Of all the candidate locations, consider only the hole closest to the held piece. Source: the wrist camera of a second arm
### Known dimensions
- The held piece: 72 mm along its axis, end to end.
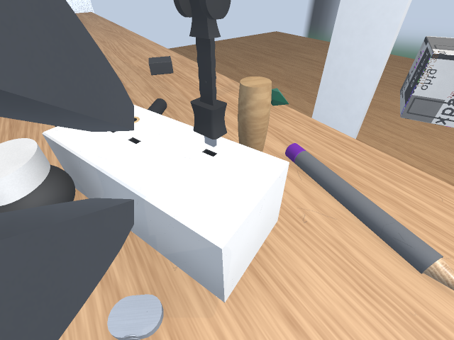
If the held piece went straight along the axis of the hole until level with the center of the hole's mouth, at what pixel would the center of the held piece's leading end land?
[211, 151]
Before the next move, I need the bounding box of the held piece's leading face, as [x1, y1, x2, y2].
[204, 141, 216, 147]
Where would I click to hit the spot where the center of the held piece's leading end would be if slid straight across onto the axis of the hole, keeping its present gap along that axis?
[209, 145]
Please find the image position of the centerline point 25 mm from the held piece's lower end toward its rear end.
[208, 102]
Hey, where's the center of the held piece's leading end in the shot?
[210, 144]
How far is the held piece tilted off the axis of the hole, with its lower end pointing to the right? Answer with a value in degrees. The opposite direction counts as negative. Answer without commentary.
-0.8
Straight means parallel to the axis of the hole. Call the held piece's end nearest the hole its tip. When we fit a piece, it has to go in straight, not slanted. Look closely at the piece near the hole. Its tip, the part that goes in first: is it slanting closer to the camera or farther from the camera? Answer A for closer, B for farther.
A
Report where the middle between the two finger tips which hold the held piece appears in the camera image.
[203, 17]
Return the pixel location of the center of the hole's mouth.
[209, 152]
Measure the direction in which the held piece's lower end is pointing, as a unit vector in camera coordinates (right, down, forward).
[0.01, 0.80, 0.61]
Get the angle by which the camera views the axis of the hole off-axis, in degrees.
53.9
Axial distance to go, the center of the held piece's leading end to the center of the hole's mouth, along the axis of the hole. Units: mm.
5.0 mm
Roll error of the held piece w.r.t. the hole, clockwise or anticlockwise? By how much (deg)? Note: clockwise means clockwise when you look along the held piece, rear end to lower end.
Unclear from this view: probably between 20.0° clockwise and 13.0° anticlockwise. A closer look or another angle would help.
